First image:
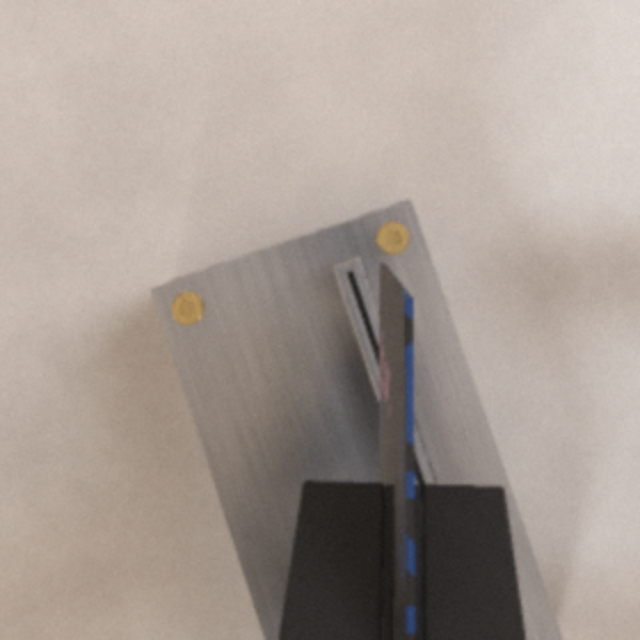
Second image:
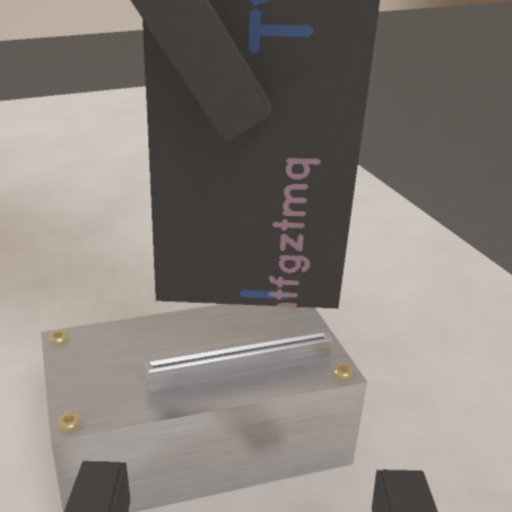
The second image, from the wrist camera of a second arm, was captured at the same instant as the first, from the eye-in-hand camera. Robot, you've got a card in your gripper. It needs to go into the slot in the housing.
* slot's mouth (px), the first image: [400, 420]
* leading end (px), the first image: [381, 428]
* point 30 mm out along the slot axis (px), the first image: [409, 453]
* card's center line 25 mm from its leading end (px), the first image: [387, 457]
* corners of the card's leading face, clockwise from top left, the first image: [379, 270], [384, 270], [384, 589], [379, 589]
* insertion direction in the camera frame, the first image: [0.03, 0.09, 1.00]
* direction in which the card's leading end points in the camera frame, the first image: [0.03, 0.09, 1.00]
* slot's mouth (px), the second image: [241, 349]
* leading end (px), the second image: [246, 304]
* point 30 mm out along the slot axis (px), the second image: [244, 265]
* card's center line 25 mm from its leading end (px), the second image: [249, 230]
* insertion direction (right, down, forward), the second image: [0.00, 0.85, 0.53]
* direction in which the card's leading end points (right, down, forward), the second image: [0.00, 0.85, 0.53]
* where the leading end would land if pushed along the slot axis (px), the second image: [244, 342]
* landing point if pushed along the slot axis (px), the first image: [379, 414]
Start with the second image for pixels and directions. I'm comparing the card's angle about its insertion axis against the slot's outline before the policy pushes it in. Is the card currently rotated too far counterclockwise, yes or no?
No.
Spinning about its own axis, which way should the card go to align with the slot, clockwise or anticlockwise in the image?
It should go anticlockwise.
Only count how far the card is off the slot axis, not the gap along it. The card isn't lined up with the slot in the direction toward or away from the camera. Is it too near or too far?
Too far
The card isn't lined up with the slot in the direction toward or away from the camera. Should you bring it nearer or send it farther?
Nearer
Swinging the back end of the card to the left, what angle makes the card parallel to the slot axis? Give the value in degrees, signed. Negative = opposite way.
0.0
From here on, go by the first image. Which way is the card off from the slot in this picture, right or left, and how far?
Left, 4 mm
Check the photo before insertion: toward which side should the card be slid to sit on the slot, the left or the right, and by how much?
The right, 4 mm
